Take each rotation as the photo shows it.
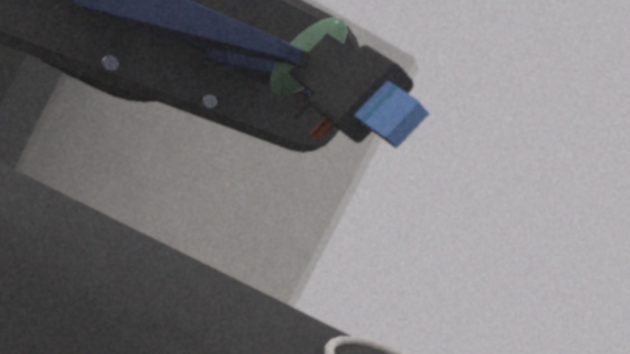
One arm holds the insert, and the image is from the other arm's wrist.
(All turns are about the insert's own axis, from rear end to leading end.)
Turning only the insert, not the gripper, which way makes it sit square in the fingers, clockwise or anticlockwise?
anticlockwise
